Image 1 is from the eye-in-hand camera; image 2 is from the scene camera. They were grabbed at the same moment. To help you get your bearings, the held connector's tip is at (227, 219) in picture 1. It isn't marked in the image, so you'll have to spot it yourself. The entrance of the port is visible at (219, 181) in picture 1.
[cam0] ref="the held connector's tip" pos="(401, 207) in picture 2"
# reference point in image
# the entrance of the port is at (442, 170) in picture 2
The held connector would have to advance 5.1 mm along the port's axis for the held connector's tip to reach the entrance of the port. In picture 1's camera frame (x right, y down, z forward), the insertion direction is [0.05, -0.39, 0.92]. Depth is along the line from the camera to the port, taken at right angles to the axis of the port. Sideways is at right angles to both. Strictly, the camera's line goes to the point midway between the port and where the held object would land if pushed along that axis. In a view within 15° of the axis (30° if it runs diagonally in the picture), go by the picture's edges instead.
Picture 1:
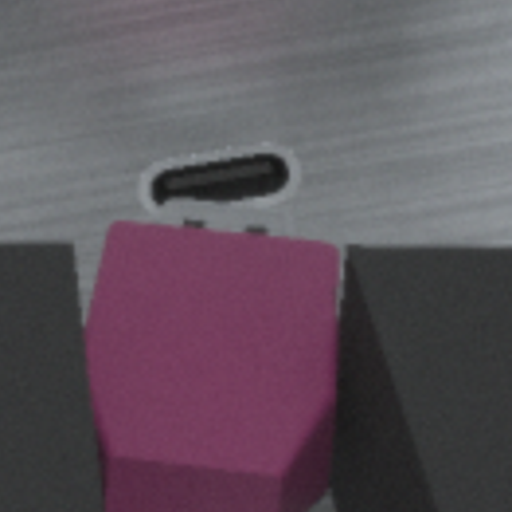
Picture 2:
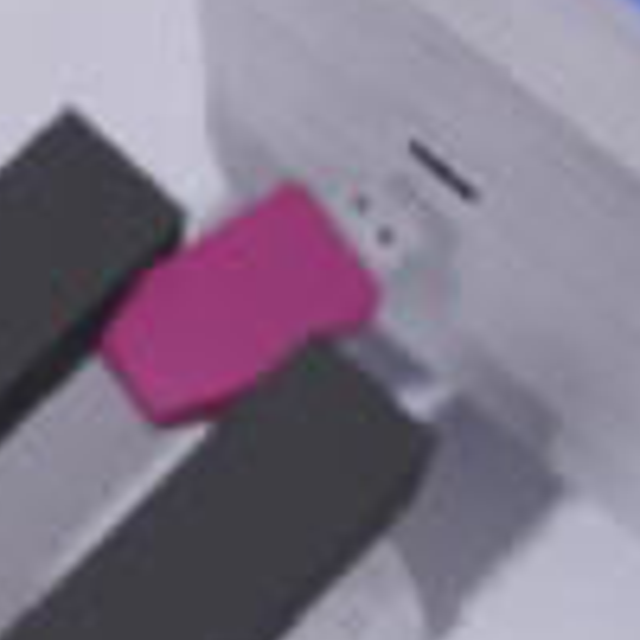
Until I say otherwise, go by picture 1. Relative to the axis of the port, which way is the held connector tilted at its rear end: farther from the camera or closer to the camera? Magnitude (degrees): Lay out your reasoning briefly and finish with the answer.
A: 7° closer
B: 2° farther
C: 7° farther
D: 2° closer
Tip at (227, 219)
20 mm back along its center line: (204, 404)
If it were straight, that would be at (254, 412)
The difference has a component of 12.5 px closer to the camera
At about 16.35 px/mm, that's 12.5 / 16.35 = 0.8 mm
Its rear end leans asin(0.8 / 20) = 2° that way, so its tip points farther from the camera
So: D
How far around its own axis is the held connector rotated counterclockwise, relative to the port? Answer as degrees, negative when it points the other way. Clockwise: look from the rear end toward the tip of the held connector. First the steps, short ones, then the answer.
Across its tip, its midline runs from (159, 212) to (295, 226)
Matched to the port, that would run from (160, 226) to (294, 212)
So it's rolled about 13° clockwise
So: -13
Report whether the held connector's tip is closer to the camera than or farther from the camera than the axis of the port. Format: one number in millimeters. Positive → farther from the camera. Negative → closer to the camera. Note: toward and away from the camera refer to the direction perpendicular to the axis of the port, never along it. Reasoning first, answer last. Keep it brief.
Picture 1: tip at (227, 219), port at (219, 181)
Picture 2: tip at (401, 207), port at (442, 170)
Let g be the gap along the axis, d the offset away from picture 1's camera, and s the offset to the right in picture 1
s ≈ 0.2 mm
In picture 1 it looks 2.3 mm out along the axis: 0.48 g + 0.88 d = 2.3
In picture 2 it looks 4.6 mm out along the axis: 0.91 g + 0.37 d - 0.16 s = 4.6
Solving: g = 5.2 mm, d = -0.2 mm
So: -0.2
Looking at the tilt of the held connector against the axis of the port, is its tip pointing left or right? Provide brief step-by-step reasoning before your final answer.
Tip at (227, 219)
20 mm back along its center line: (204, 404)
If it were straight, that would be at (254, 412)
The difference has a component of 48.7 px left
At about 19.39 px/mm, that's 48.7 / 19.39 = 2.5 mm
Its rear end leans asin(2.5 / 20) = 7° that way, so its tip points right
So: right
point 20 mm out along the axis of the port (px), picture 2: (274, 317)
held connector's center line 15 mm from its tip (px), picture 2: (260, 299)
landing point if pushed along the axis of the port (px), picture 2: (443, 170)
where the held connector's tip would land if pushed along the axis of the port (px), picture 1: (221, 179)
